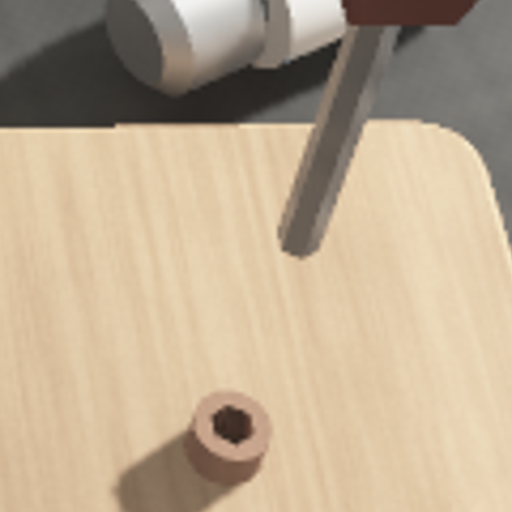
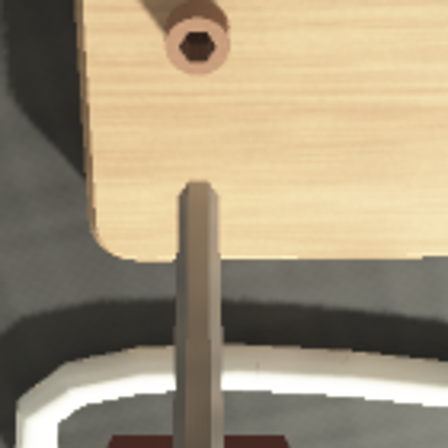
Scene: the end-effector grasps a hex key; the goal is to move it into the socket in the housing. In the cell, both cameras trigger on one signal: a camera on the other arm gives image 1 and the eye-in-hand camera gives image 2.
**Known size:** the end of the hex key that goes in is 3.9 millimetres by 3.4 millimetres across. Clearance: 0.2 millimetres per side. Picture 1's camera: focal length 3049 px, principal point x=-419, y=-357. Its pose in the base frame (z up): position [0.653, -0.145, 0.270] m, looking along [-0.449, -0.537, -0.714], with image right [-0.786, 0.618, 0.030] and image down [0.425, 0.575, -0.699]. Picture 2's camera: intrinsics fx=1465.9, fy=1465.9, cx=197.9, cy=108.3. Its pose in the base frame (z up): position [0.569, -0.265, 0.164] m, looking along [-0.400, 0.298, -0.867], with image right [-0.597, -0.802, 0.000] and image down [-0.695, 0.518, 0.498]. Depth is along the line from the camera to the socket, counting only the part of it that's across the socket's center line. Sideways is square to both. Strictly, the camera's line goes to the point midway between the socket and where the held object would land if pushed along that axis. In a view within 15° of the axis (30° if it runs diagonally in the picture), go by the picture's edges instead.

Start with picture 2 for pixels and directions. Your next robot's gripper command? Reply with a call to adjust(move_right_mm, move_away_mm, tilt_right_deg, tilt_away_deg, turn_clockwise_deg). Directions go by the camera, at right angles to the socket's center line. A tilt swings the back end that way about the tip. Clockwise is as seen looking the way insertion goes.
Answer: adjust(-0.1, -0.1, 0, 0, -1)
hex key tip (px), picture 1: x=297, y=242
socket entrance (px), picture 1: x=232, y=424
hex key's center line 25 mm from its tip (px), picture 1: x=358, y=70
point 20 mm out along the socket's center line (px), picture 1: x=273, y=309
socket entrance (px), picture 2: x=197, y=47
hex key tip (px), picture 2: x=198, y=195
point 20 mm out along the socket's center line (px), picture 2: x=197, y=137
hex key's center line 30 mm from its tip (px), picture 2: x=198, y=405
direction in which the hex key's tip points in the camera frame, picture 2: [0.00, -0.50, 0.87]
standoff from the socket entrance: 30.6 mm
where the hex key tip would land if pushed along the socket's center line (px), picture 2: x=198, y=47
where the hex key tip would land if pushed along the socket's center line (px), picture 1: x=233, y=423
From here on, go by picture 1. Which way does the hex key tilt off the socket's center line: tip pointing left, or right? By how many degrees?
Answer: 0°
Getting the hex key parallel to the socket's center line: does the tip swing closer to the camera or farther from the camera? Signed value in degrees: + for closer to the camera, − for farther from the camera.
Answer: 0
